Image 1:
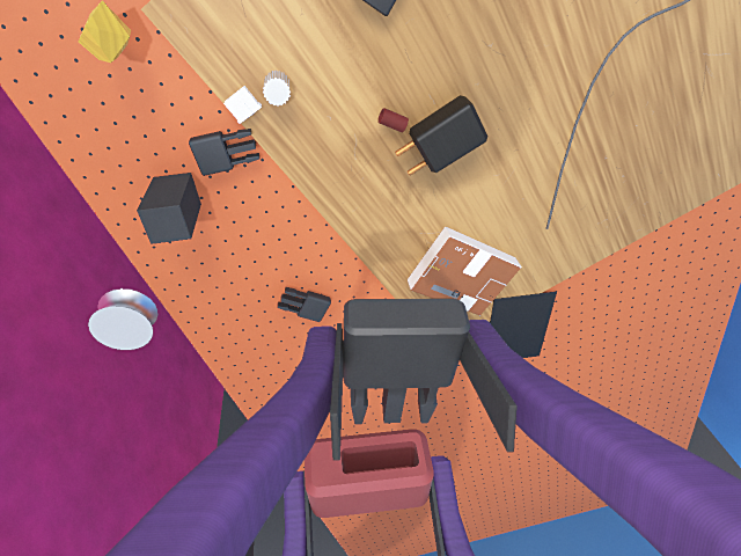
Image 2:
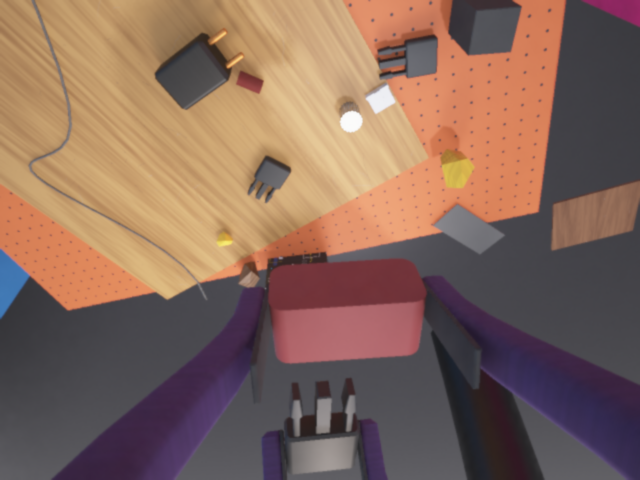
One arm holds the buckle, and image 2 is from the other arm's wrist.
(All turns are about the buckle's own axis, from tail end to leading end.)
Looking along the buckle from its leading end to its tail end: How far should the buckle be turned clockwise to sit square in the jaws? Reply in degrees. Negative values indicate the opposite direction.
0
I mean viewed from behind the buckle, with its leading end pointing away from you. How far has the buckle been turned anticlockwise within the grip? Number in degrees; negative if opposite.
0
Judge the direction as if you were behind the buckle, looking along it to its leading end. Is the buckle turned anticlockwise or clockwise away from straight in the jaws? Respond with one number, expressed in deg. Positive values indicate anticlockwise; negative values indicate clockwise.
0
